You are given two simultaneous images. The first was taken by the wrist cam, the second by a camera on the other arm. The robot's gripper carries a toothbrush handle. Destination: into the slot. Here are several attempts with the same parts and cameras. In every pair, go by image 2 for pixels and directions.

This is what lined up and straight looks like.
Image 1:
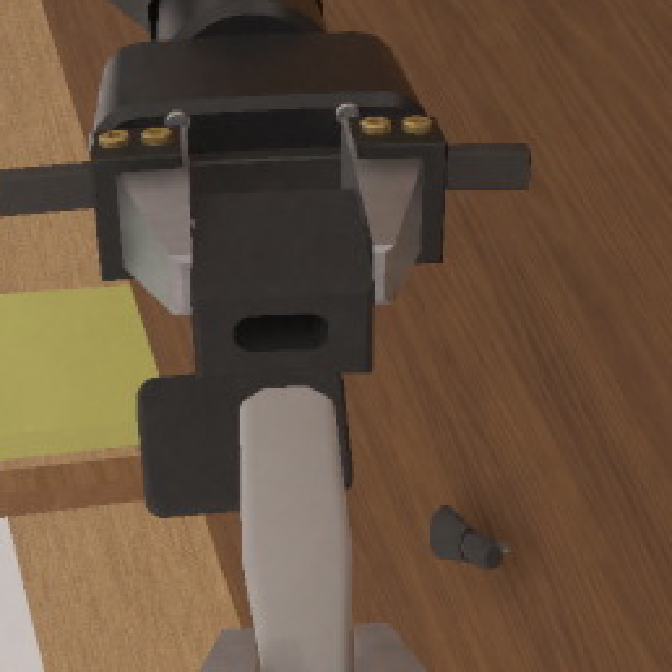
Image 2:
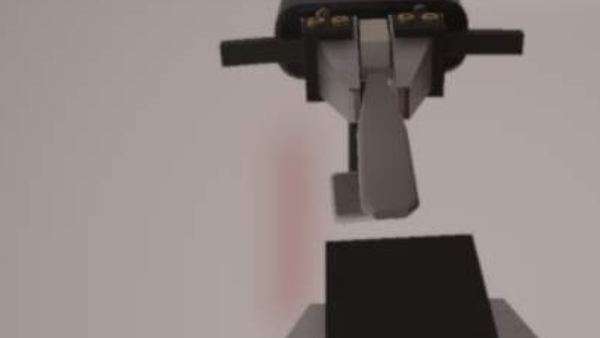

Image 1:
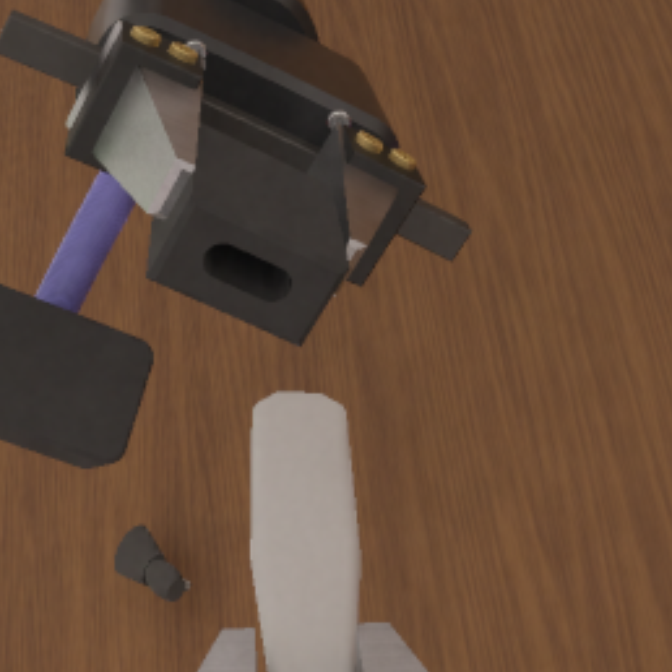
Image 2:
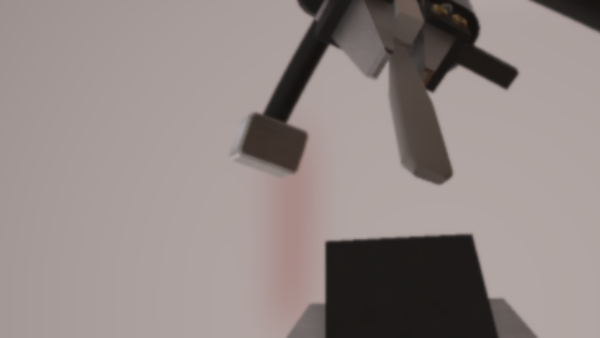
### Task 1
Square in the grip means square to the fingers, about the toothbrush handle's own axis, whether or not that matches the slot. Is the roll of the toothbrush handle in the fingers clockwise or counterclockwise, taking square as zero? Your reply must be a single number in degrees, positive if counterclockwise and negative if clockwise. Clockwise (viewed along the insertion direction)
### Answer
-4
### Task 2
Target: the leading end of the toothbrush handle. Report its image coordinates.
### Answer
(429, 176)
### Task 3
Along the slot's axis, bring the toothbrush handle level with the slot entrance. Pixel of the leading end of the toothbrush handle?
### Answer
(444, 251)

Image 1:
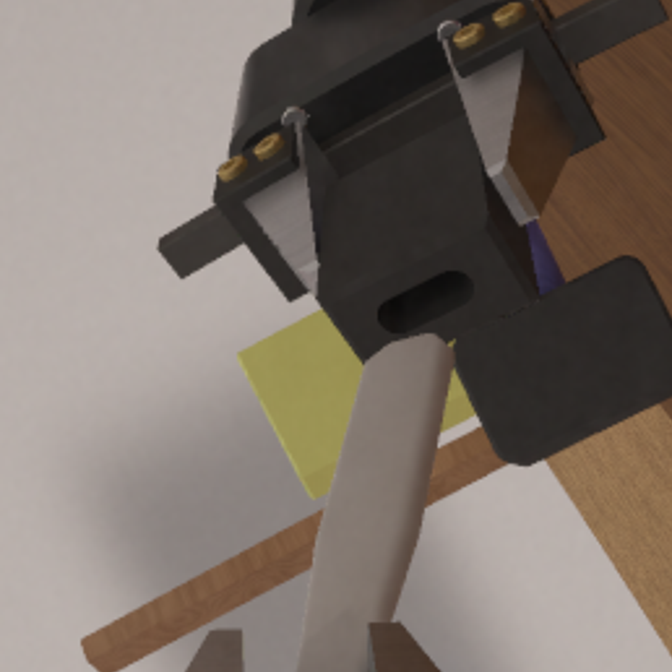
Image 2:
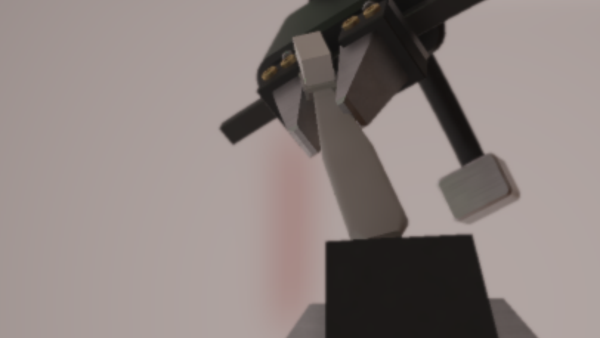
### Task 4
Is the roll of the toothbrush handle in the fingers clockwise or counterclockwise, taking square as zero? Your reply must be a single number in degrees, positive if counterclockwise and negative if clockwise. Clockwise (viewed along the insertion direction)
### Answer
27
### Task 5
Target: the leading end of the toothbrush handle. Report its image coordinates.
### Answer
(383, 239)
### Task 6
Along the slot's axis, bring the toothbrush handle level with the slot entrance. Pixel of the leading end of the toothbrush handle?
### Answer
(386, 268)

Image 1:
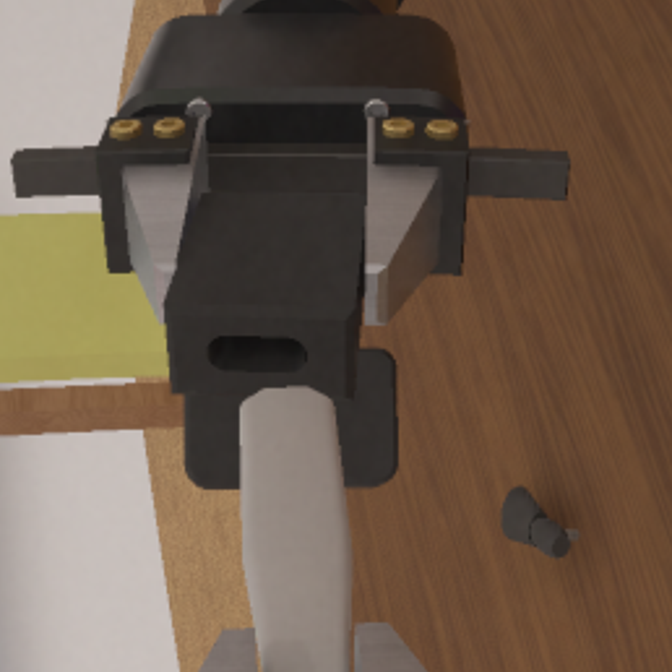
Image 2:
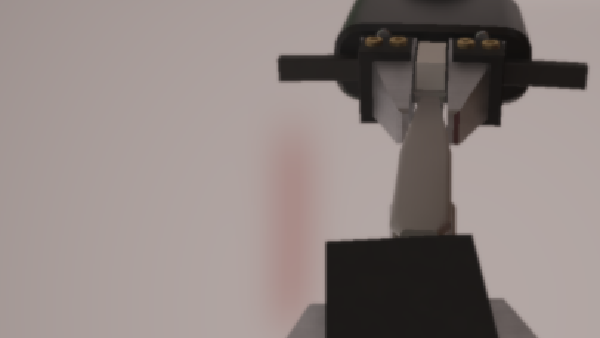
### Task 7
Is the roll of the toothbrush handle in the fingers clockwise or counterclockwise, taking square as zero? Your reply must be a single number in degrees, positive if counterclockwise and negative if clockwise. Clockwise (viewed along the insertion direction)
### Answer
0
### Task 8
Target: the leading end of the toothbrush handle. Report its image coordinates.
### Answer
(419, 235)
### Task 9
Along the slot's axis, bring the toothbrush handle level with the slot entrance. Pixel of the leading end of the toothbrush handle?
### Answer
(423, 264)

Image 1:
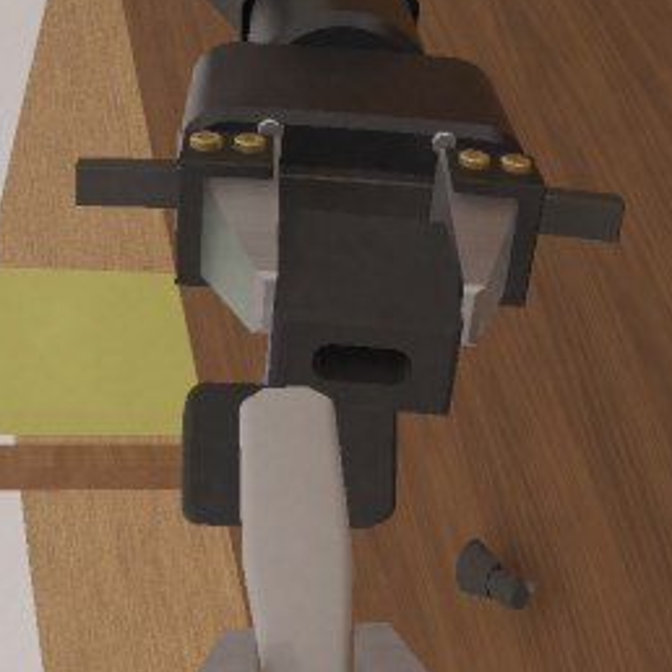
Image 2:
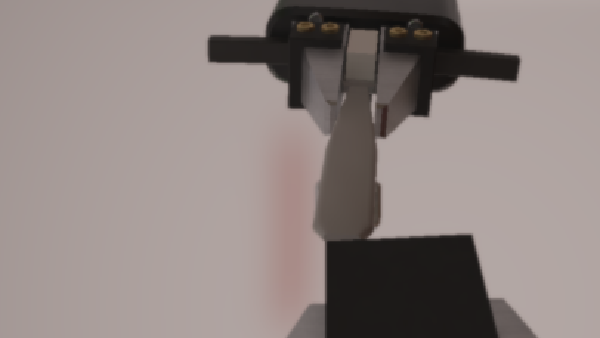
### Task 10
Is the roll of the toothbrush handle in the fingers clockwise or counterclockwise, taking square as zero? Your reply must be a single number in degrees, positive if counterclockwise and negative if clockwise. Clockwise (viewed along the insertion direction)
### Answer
0
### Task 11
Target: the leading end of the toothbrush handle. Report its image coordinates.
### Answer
(341, 239)
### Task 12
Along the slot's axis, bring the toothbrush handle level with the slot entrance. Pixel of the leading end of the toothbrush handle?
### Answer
(342, 271)

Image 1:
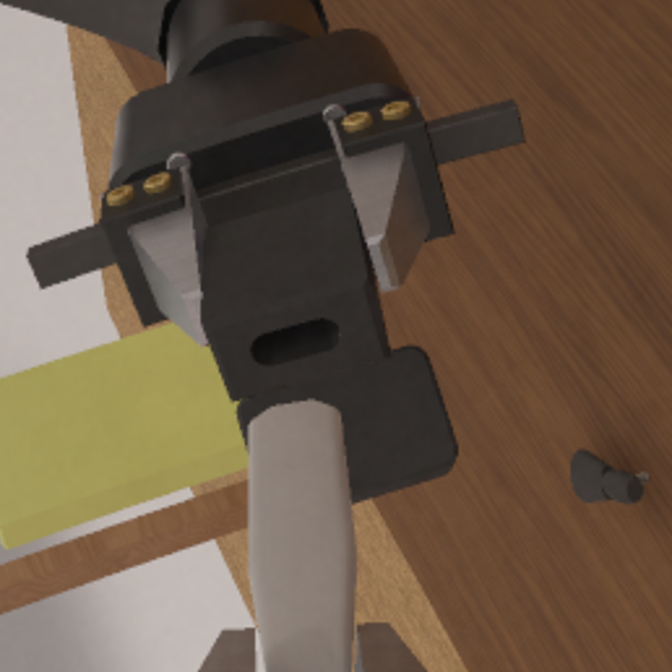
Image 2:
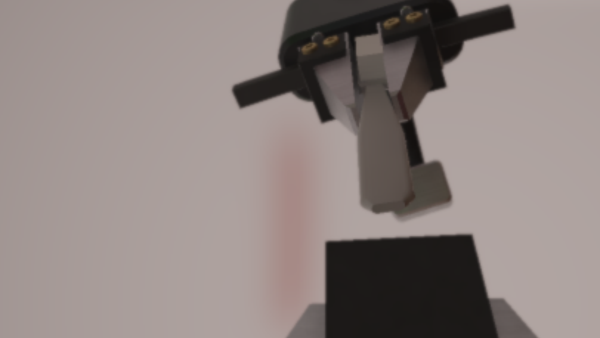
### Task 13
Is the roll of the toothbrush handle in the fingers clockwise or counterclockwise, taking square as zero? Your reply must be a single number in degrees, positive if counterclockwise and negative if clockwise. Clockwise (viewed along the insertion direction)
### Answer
9
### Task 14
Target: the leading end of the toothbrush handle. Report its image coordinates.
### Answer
(388, 207)
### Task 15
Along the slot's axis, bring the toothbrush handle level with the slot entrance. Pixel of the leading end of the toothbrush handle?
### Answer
(397, 285)
